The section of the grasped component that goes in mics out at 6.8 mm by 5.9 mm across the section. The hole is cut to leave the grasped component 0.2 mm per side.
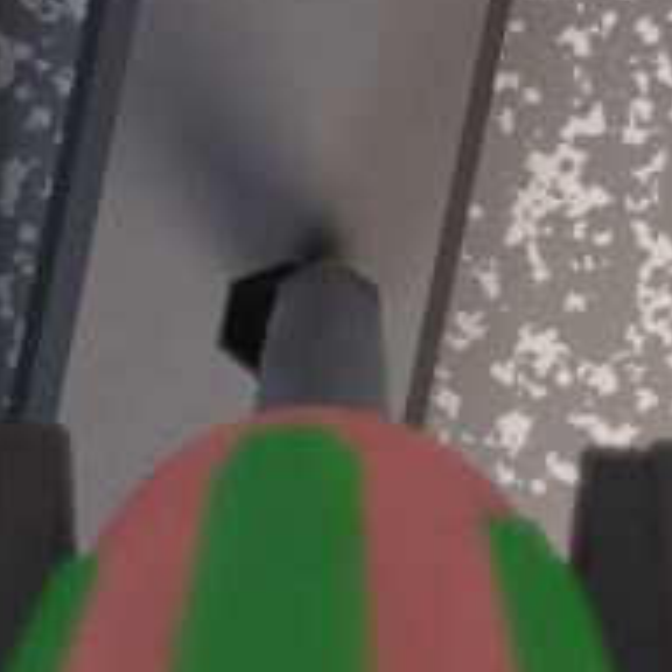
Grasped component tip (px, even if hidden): (327, 313)
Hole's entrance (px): (279, 322)
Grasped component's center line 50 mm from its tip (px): (321, 505)
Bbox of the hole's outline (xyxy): [223, 266, 334, 378]
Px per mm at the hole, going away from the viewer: 16.2
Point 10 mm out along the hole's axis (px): (295, 390)
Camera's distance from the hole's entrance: 16.8 cm
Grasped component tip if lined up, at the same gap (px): (282, 335)
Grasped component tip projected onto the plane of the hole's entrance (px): (324, 300)
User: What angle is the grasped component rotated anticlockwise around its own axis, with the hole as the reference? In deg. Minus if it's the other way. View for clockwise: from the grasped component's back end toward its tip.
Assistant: 9
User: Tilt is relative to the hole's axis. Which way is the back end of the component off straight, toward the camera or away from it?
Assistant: Toward the camera, by 14°.
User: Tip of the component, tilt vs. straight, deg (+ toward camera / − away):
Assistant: -14°
